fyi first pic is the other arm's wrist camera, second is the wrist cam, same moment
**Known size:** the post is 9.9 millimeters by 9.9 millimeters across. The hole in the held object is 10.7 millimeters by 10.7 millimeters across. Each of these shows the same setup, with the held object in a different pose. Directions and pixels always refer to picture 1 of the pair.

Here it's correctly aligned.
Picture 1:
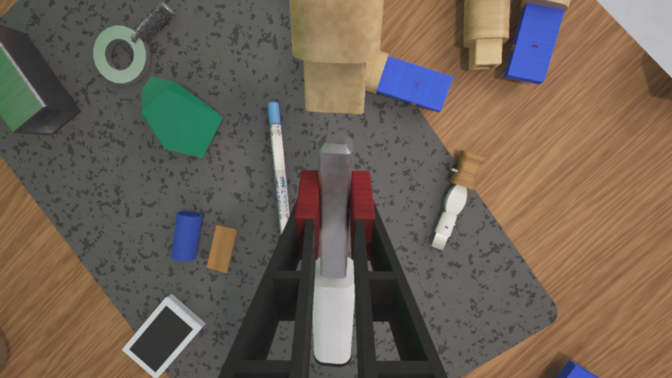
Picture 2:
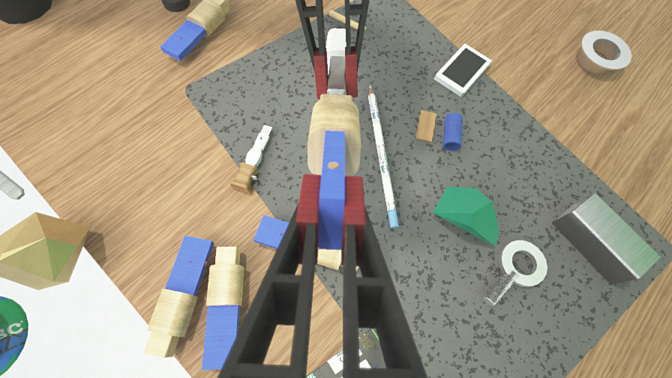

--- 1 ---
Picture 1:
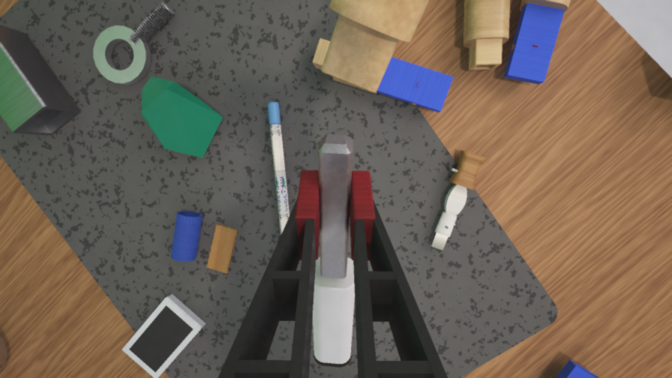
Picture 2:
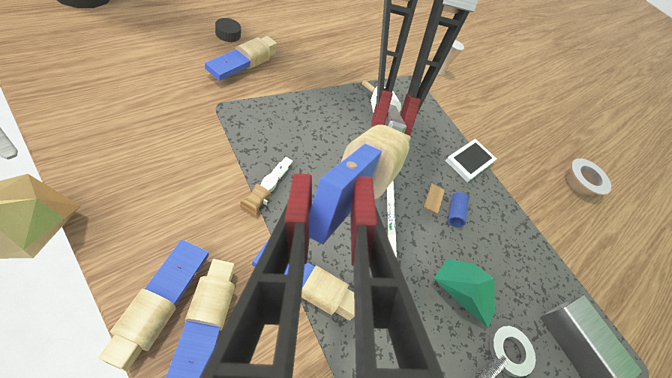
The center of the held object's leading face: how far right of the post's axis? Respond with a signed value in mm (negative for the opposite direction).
3

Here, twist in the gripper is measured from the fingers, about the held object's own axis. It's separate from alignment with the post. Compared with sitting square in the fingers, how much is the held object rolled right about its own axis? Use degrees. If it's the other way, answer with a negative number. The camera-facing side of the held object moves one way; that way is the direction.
-15

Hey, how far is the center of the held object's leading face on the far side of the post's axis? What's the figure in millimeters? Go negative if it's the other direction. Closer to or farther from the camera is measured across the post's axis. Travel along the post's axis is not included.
2

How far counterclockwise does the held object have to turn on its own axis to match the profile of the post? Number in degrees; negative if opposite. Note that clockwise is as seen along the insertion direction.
0

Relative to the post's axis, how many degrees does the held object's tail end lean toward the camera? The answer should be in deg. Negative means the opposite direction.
-4
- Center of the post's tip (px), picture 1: x=336, y=139
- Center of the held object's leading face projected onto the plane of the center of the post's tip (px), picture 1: x=347, y=135

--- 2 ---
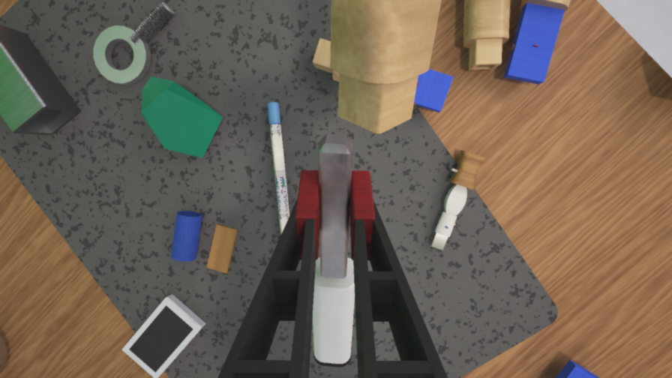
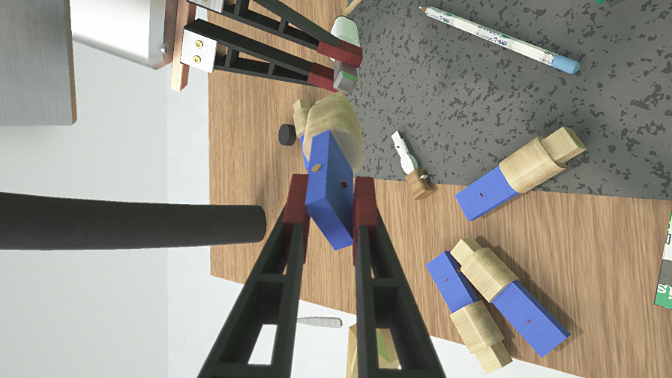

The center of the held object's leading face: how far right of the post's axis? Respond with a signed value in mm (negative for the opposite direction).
11

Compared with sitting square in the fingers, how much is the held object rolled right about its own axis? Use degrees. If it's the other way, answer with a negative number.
29

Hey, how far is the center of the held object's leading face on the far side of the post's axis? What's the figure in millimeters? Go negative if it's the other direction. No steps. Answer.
-1

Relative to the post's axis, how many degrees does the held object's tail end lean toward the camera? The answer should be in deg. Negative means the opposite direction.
0
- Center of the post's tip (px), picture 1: x=336, y=139
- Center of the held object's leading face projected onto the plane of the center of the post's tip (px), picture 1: x=372, y=141

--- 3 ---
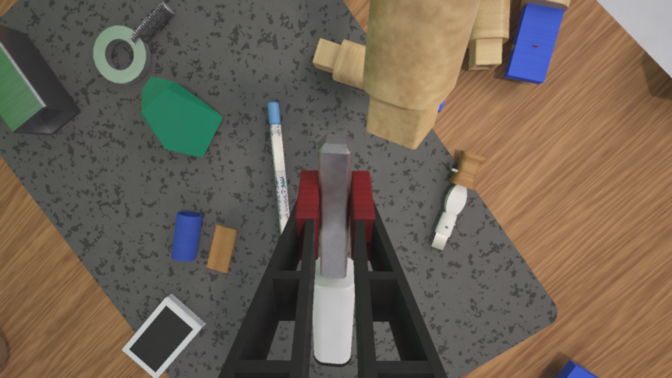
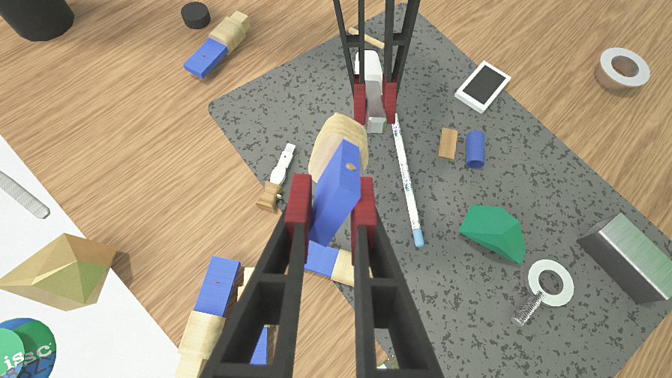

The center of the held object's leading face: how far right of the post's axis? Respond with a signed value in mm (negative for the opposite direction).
18

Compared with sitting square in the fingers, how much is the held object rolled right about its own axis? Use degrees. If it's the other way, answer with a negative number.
-27

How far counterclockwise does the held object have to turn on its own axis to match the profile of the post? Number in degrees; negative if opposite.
27

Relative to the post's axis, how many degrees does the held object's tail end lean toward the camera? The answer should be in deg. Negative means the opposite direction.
9
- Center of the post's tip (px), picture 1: x=336, y=139
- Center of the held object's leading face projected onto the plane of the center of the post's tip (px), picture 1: x=398, y=141
